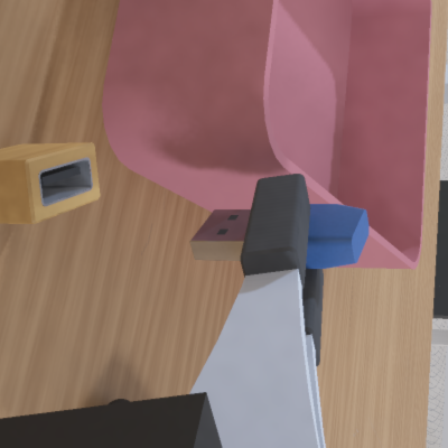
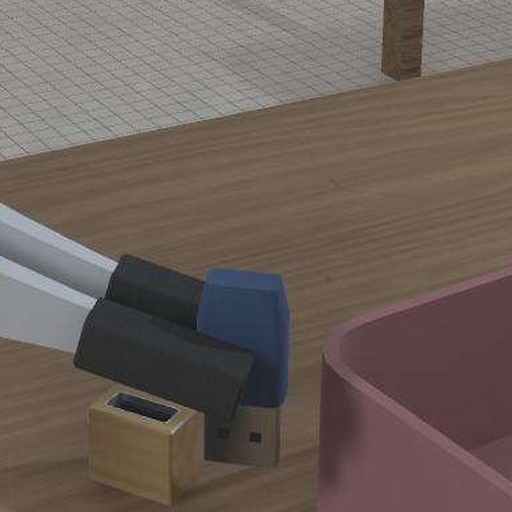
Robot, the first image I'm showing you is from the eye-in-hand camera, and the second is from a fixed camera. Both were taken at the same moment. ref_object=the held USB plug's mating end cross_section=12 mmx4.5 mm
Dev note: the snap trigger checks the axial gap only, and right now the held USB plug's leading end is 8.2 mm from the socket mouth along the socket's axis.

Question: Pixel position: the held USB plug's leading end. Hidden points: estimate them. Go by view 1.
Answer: [204, 234]
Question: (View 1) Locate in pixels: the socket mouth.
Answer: [66, 180]
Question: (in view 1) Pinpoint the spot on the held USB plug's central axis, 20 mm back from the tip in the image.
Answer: [297, 235]
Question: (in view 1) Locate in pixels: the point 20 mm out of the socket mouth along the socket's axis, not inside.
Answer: [175, 179]
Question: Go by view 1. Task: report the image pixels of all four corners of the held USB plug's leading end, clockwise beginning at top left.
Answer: [213, 208], [218, 227], [194, 260], [188, 241]
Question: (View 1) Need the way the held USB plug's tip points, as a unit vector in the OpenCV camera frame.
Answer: [-0.96, 0.03, 0.27]
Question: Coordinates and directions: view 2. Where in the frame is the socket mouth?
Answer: [142, 407]
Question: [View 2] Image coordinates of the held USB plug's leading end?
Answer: [241, 458]
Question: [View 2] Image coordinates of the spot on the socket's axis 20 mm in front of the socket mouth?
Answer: [141, 308]
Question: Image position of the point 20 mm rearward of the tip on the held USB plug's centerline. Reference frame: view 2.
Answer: [242, 350]
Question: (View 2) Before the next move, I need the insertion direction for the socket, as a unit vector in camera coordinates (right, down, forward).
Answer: [0.01, 0.93, 0.37]
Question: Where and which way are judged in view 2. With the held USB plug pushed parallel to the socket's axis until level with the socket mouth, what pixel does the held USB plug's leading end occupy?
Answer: [241, 501]
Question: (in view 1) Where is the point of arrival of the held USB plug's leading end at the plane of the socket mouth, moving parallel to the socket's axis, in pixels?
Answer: [167, 233]
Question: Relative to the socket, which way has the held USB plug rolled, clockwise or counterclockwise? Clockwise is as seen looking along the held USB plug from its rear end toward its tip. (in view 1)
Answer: counterclockwise
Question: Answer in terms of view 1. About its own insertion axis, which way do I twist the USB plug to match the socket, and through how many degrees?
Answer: Clockwise, through 17 degrees.
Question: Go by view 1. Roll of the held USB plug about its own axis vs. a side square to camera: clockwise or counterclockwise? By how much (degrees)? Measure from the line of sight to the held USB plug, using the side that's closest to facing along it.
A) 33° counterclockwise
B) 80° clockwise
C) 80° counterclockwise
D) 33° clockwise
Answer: A
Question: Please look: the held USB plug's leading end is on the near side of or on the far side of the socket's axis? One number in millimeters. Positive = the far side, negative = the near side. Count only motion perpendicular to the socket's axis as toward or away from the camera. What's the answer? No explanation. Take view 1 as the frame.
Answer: 32.6
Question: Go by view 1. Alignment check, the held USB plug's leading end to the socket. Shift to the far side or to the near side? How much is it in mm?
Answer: 32.6 mm to the near side
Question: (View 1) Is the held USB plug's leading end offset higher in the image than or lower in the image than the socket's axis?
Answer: lower
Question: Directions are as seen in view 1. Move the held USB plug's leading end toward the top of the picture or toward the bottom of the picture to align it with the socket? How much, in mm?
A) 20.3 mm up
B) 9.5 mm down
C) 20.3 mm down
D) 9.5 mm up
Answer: D
